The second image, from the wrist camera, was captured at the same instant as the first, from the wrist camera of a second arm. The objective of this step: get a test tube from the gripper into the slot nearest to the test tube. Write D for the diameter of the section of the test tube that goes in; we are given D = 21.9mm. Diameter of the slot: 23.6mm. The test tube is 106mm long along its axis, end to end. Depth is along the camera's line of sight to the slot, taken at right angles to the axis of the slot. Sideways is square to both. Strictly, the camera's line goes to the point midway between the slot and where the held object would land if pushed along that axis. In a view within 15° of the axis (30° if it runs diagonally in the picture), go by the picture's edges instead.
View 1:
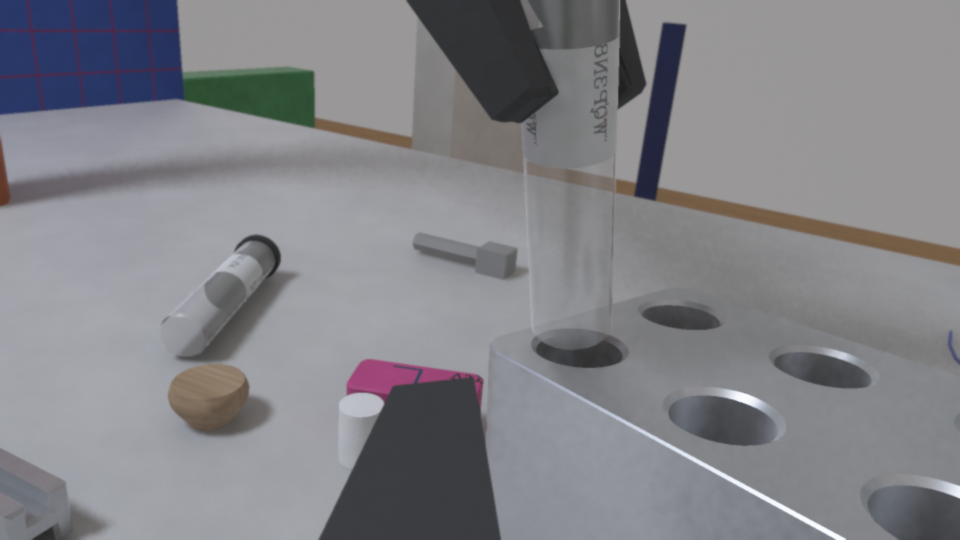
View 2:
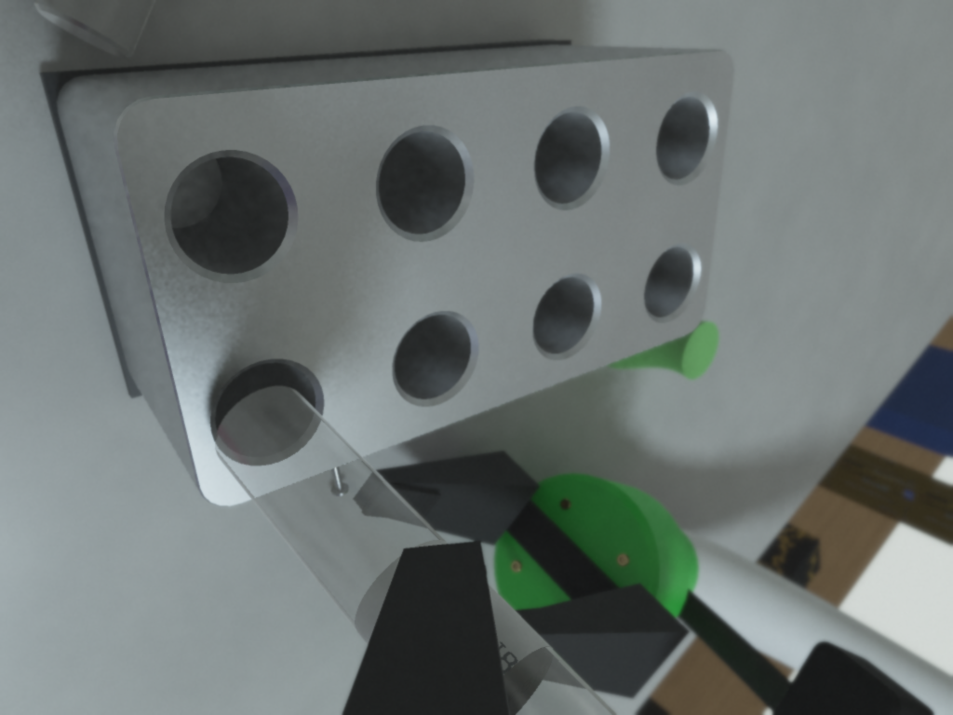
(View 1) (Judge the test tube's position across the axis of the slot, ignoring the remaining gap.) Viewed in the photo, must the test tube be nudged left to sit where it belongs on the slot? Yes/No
No

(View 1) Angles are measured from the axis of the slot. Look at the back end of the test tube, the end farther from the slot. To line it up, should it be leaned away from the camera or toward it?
Away

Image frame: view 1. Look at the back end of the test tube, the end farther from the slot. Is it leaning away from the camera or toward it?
Toward it

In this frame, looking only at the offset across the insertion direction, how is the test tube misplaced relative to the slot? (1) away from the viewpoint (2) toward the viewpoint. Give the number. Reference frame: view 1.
1

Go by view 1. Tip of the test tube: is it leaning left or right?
Right.

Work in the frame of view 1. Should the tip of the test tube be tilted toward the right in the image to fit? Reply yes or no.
no

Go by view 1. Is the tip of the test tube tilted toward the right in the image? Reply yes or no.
yes
